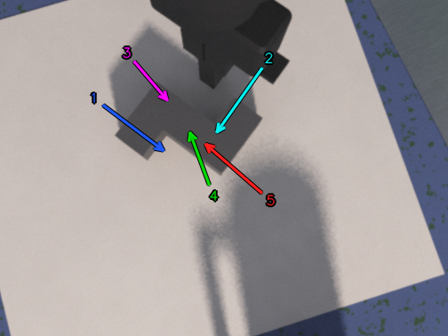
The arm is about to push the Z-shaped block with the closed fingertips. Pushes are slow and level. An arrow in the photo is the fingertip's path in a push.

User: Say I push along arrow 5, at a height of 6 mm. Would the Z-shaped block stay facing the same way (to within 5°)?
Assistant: Yes.
